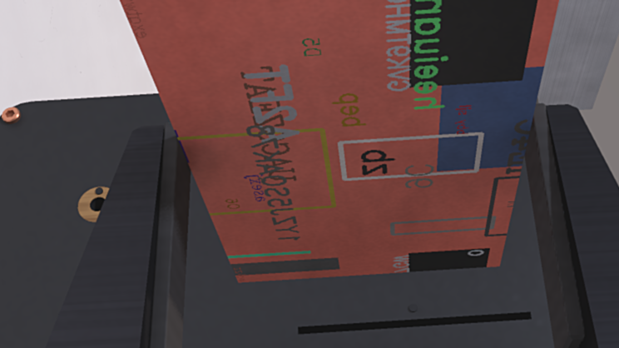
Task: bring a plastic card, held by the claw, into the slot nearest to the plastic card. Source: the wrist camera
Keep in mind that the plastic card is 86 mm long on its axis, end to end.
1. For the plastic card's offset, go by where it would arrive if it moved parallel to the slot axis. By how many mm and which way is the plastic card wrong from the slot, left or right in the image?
10.1 mm left

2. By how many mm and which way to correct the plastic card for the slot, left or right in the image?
10.1 mm right

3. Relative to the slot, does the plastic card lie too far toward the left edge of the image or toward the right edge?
It lies too far toward the left edge.
